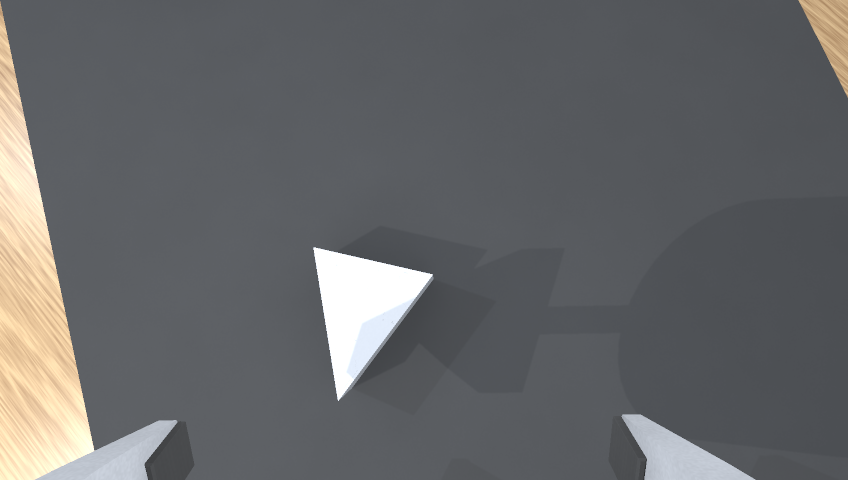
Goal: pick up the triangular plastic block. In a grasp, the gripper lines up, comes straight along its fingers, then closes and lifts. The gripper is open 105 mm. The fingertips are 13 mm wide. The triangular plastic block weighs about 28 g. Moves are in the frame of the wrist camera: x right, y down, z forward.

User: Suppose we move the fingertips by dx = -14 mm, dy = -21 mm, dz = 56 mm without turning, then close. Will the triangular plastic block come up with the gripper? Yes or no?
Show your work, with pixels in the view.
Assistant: Open fingertips: (228, 320) and (509, 315)
Their height above the table: 21 mm
Way in: clear.
The fingers overlap it by 9 mm from their tips.
Width at the pads: 32 mm
Once gripped, the pads press on it about 25° from head-on.
Weight: about 28 g
Center of mass: (366, 306)
The pads can hold that.
Answer: Yes
